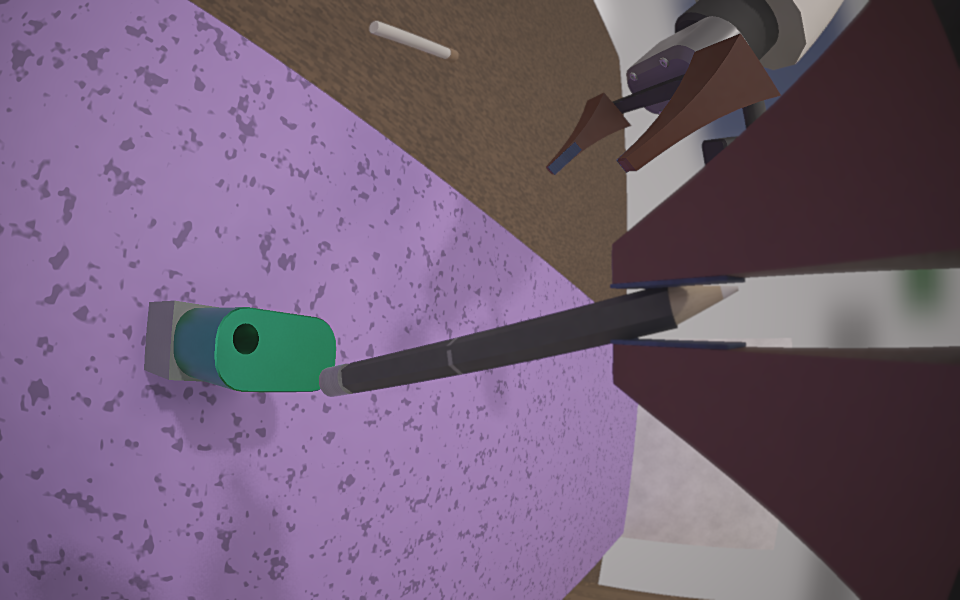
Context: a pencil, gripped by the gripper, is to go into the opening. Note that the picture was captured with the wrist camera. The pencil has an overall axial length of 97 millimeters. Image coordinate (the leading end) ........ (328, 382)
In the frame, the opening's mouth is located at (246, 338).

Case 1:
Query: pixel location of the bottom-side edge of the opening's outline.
(244, 354)

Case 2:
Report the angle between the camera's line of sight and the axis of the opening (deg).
29

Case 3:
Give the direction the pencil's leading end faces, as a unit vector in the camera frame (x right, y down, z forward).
[-0.84, 0.24, 0.49]

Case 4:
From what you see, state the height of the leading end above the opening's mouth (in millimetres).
39.1

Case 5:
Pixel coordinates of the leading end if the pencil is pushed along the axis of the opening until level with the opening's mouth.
(253, 369)

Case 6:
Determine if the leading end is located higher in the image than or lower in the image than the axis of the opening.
lower

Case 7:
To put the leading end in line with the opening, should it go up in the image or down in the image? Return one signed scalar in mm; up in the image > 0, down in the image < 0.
+9.3

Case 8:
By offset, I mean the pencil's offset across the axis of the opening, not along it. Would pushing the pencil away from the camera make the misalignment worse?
Yes

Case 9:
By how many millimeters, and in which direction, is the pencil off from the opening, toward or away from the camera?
4.4 mm away from the camera

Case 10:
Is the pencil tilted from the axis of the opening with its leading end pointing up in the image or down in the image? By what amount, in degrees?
13° down

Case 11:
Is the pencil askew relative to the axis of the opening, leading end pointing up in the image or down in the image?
down
